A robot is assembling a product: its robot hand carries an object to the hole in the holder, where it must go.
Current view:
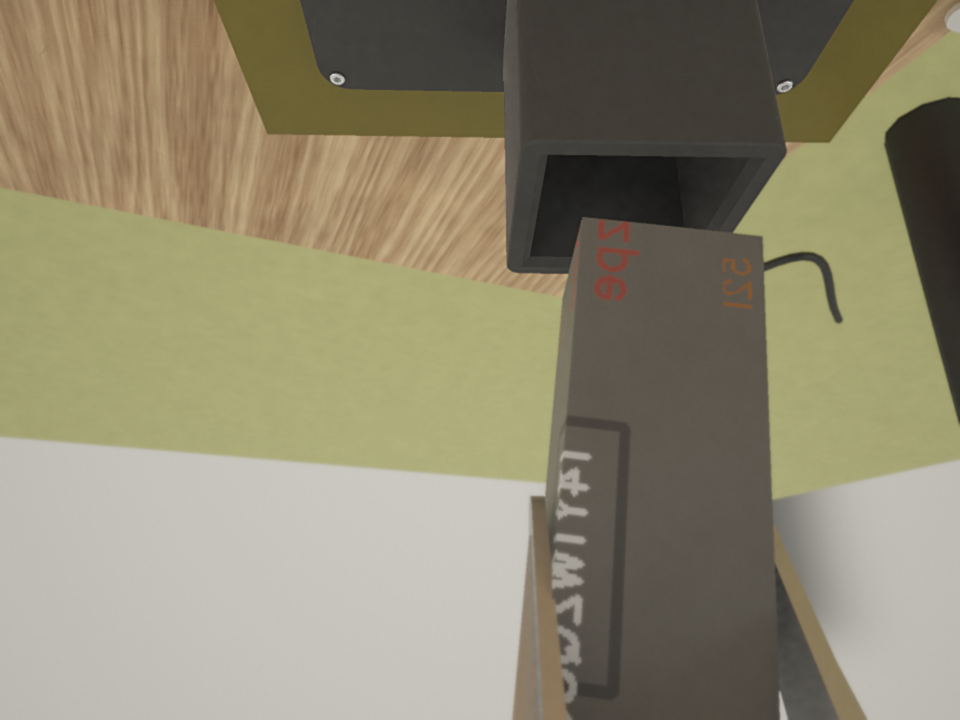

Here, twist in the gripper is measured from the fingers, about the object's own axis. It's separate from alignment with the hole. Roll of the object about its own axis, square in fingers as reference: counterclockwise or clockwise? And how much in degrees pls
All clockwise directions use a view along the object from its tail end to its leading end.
0°
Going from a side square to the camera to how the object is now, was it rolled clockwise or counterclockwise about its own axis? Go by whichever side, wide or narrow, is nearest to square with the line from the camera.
Clockwise
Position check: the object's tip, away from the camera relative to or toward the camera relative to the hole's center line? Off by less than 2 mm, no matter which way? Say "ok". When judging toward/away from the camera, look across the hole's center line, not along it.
Toward
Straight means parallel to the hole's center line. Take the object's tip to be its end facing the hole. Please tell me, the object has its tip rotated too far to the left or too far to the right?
Too far to the right.
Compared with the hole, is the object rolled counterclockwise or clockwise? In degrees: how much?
1° counterclockwise
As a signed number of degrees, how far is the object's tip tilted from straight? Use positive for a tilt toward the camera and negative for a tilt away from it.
-2°
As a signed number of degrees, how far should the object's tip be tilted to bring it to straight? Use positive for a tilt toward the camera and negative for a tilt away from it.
+2°
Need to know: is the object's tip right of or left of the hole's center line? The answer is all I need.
Right
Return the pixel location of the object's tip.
[651, 270]
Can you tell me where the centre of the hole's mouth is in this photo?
[627, 219]
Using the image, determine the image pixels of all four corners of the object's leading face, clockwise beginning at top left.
[582, 216], [762, 235], [706, 314], [562, 298]
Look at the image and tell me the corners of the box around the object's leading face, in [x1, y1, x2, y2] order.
[562, 216, 762, 314]
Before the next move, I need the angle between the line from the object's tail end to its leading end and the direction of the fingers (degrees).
26
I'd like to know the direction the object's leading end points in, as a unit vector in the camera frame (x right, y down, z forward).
[0.12, -0.92, 0.37]
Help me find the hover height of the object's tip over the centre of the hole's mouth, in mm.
17.6
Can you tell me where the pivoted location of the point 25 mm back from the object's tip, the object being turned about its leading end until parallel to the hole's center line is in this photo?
[662, 382]
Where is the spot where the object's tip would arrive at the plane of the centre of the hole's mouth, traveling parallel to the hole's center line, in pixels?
[643, 199]
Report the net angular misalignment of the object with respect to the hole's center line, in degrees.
7
